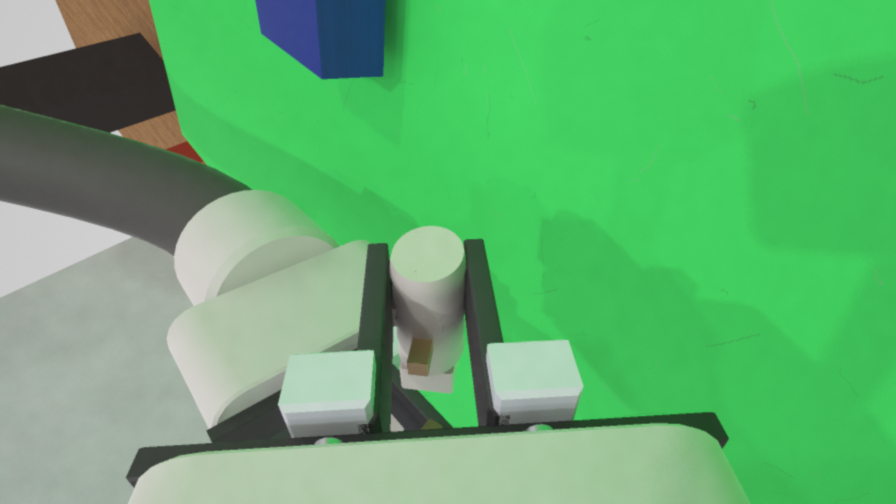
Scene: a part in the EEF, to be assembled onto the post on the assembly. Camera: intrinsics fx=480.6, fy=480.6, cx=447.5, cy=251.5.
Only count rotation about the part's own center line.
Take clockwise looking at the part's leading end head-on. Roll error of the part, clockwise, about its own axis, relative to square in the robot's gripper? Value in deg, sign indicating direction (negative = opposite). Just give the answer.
-12
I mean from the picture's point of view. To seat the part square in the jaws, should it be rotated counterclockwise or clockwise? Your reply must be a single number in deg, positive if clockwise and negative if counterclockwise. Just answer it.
-12
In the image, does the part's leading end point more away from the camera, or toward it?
away
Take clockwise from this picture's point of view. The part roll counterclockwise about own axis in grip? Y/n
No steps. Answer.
no
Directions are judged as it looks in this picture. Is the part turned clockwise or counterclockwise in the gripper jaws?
clockwise
